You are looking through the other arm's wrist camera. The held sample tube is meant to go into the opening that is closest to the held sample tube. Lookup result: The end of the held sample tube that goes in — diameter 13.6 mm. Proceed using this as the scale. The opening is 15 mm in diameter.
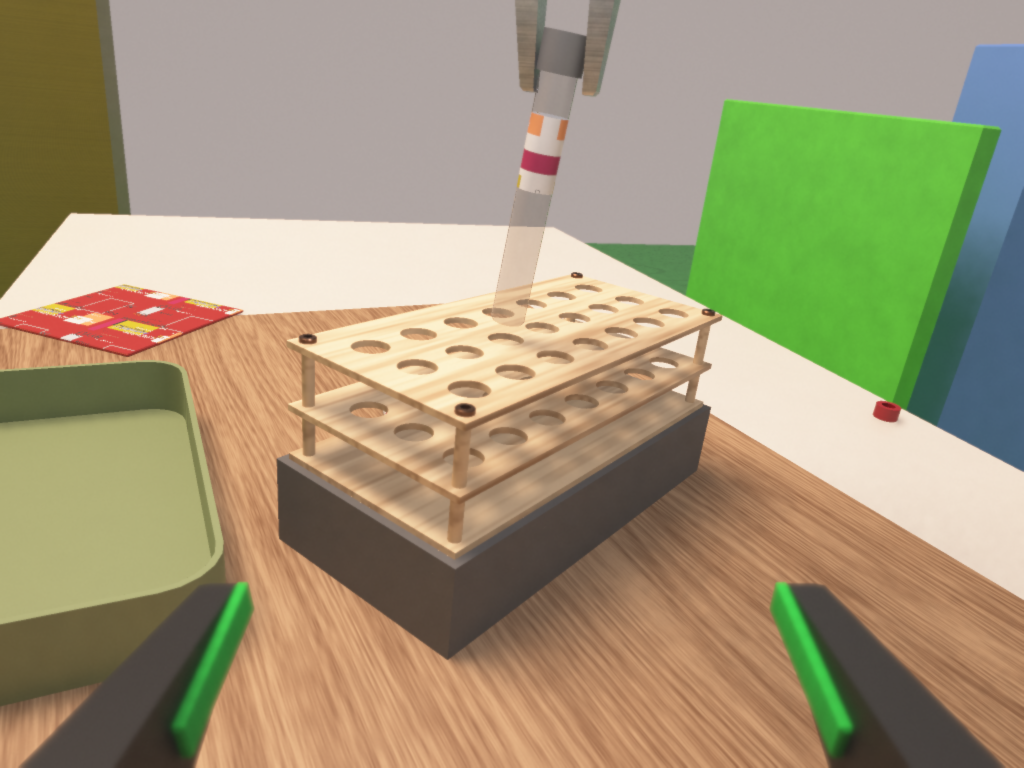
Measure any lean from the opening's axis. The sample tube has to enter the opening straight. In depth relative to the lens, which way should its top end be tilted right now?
Away from the lens
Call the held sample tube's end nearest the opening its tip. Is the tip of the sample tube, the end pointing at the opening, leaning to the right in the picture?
No
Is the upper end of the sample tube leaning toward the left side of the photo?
No
